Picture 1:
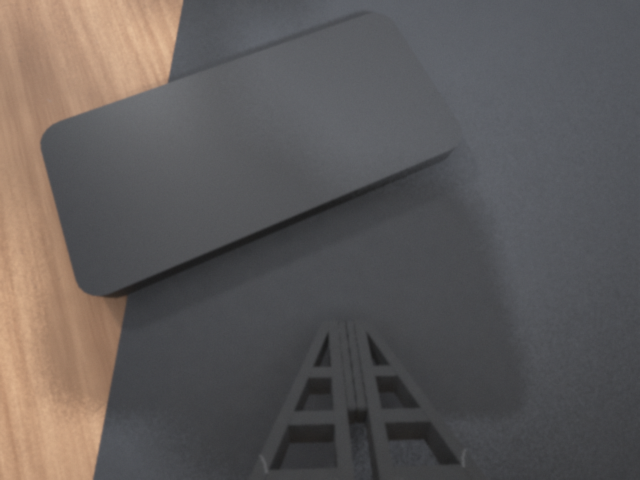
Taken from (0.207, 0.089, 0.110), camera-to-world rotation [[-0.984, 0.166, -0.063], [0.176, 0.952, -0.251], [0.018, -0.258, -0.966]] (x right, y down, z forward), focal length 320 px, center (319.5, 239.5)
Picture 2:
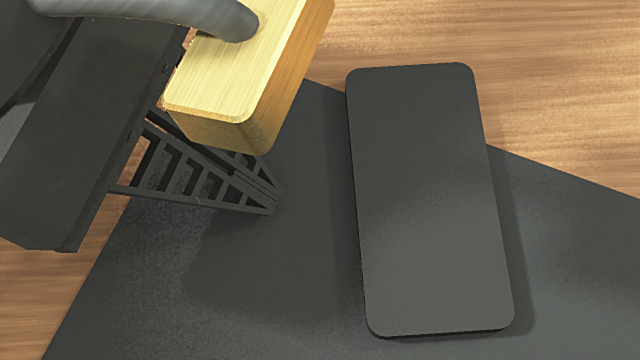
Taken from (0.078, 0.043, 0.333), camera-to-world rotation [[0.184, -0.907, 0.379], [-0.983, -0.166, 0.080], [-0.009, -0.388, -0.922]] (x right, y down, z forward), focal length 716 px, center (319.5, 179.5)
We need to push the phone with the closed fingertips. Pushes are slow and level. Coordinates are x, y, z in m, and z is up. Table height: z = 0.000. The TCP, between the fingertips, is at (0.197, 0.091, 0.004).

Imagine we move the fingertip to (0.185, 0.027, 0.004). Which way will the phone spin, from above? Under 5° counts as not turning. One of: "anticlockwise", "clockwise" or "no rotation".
anticlockwise

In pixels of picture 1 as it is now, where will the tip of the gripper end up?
(344, 145)

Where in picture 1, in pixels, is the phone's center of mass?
(257, 141)

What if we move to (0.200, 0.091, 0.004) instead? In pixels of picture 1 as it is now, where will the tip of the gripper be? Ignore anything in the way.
(335, 329)
